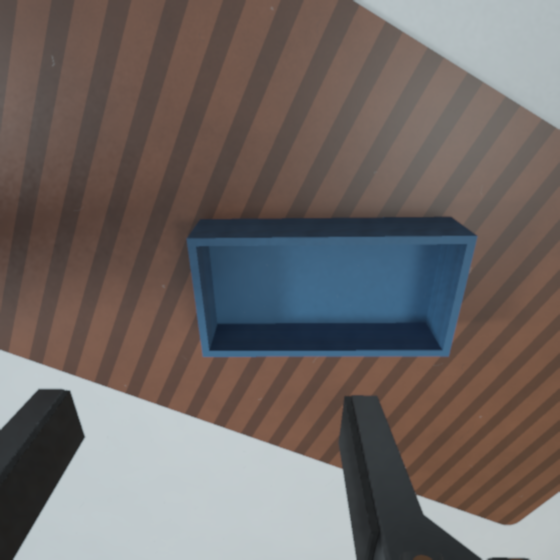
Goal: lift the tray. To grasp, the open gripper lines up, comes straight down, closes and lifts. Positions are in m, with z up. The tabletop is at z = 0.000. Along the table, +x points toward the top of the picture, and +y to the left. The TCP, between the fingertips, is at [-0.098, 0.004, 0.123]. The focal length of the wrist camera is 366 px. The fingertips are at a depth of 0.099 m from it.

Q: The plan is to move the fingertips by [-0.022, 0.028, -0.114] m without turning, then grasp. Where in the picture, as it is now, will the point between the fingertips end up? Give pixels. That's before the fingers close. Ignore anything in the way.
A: [202, 288]

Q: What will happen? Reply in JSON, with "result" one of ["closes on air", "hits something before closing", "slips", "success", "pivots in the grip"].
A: {"result": "success"}

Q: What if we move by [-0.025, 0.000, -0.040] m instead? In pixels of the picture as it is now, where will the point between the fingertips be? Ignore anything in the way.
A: [233, 384]

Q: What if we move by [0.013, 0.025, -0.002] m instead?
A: [113, 372]
